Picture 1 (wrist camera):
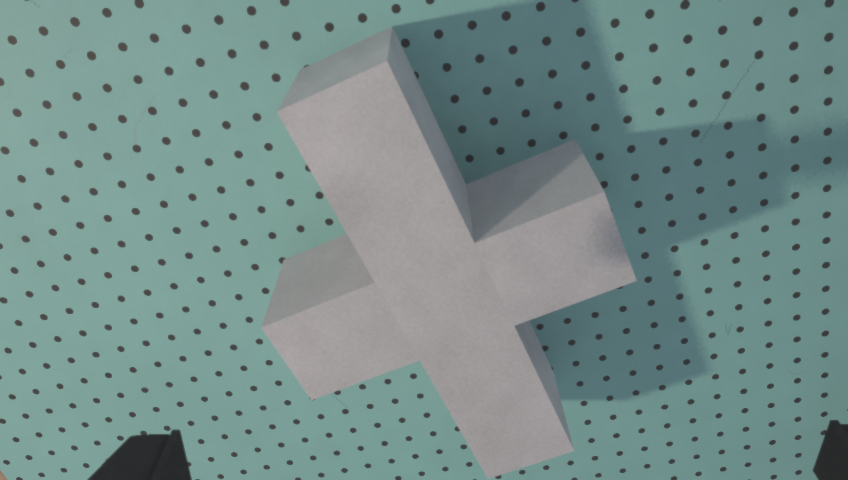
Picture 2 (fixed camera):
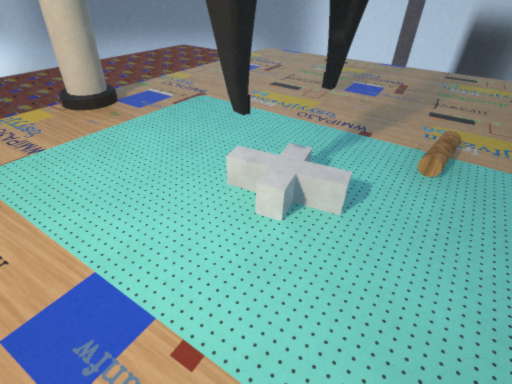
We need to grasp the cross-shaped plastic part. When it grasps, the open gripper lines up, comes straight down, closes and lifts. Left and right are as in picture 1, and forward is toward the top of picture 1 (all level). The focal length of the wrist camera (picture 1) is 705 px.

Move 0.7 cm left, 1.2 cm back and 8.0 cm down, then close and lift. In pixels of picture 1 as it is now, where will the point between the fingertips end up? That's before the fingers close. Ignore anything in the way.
[444, 270]

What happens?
It's held firmly, and lifts cleanly.
